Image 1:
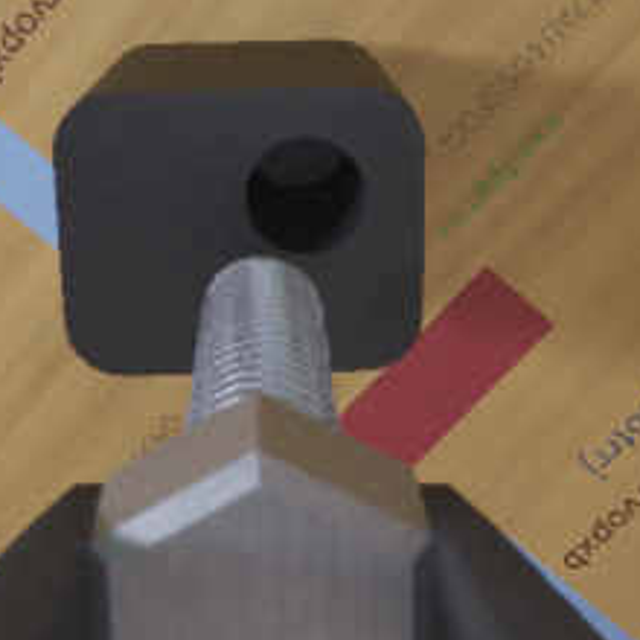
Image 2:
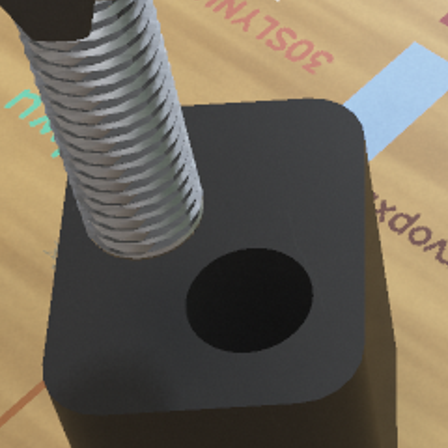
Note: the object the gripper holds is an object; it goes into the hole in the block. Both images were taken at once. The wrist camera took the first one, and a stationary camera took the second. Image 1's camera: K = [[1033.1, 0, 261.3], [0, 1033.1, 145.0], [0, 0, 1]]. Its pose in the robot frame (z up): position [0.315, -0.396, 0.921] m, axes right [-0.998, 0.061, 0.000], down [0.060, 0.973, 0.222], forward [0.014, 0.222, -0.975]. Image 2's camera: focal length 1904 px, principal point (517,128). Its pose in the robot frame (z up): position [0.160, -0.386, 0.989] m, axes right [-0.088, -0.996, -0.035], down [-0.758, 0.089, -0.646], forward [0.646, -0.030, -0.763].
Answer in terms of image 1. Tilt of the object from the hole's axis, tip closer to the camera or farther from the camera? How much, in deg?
0°

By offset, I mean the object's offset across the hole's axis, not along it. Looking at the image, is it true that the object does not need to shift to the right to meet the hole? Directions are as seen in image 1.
No

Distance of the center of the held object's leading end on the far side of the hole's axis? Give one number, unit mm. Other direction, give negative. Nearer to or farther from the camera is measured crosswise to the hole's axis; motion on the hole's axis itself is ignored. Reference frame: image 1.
12.0

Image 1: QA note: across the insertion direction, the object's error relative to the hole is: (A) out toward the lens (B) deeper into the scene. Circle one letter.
B

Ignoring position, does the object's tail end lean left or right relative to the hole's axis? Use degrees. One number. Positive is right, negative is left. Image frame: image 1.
0
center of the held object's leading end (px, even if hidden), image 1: (262,309)
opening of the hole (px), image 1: (305,196)
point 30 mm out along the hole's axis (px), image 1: (316,268)
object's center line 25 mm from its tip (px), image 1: (262,396)
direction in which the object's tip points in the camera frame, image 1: [0.00, -0.22, 0.98]
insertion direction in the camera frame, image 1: [0.00, -0.22, 0.98]
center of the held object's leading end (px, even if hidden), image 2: (145,214)
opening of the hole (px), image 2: (249,299)
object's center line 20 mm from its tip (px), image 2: (116,115)
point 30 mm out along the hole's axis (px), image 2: (214,157)
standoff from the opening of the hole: 11.4 mm
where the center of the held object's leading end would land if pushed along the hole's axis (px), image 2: (161,266)
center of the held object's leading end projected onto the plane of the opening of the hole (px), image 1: (262,279)
